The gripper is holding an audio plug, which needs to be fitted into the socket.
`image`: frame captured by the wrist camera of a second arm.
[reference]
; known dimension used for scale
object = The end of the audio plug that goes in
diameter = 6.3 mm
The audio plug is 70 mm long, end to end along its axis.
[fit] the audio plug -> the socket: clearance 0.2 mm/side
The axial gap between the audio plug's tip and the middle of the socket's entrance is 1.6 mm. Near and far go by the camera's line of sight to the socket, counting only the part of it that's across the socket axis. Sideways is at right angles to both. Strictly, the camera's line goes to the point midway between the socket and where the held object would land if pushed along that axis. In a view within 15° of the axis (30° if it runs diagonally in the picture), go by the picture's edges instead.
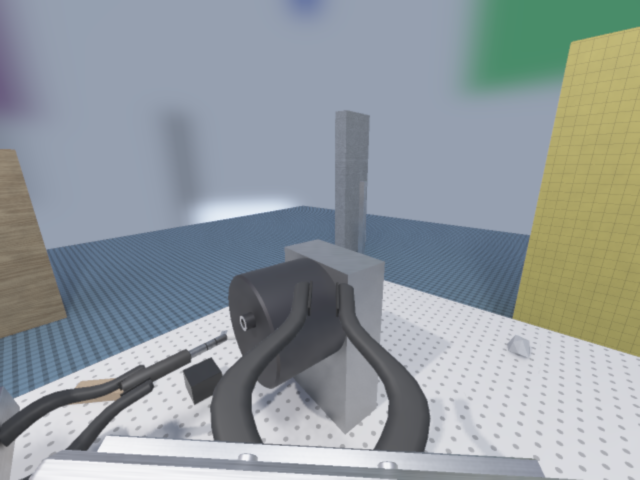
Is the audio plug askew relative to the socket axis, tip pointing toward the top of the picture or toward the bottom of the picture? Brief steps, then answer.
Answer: Tip at (226, 336)
50 mm back along its center line: (157, 370)
If it were straight, that would be at (155, 365)
The difference has a component of 6.1 px toward the bottom of the picture
At about 1.51 px/mm, that's 6.1 / 1.51 = 4.0 mm
Its back end leans asin(4.0 / 50) = 5° that way, so its tip points toward the top of the picture
Answer: Up

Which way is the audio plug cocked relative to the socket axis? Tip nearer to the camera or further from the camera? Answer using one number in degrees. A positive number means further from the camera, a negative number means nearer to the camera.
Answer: 8

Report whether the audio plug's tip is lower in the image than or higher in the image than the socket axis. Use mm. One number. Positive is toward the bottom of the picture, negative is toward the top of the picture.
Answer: 4.6

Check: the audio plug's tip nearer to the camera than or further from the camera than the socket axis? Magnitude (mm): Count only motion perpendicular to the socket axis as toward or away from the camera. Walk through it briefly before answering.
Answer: Tip at (226, 336), socket at (243, 323)
Gap along the axis ≈ 1.6 mm
Pushed straight in, it lands at (228, 335)
Its miss has a component of 17.8 px further from the camera
Scale that way ≈ 0.38 px/mm
Offset = 17.8 / 0.38 = 46.8 mm
Answer: Further, 46.8 mm

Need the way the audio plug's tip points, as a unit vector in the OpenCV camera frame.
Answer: [0.68, -0.20, 0.71]

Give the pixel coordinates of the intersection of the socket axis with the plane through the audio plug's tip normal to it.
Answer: (240, 324)
